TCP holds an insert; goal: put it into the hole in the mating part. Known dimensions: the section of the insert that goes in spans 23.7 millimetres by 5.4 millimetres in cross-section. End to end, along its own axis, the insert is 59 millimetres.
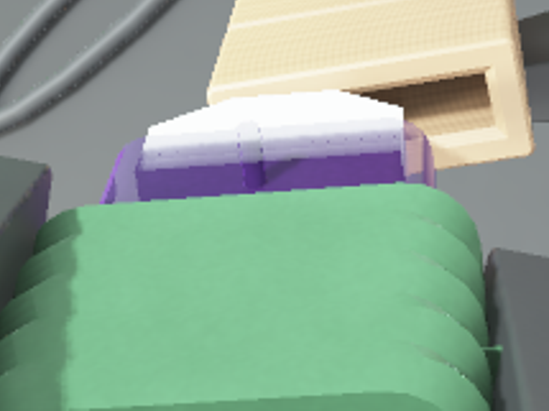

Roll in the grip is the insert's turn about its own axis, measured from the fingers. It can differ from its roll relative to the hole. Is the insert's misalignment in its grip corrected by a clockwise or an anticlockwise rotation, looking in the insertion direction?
Clockwise

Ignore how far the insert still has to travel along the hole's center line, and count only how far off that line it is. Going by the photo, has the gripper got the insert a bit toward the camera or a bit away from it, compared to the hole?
A bit toward the camera, 1 mm.

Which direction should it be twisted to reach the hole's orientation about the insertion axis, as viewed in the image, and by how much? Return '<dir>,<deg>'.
counterclockwise,5

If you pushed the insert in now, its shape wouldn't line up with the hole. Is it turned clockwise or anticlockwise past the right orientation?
It's turned clockwise past it.

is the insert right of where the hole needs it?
no
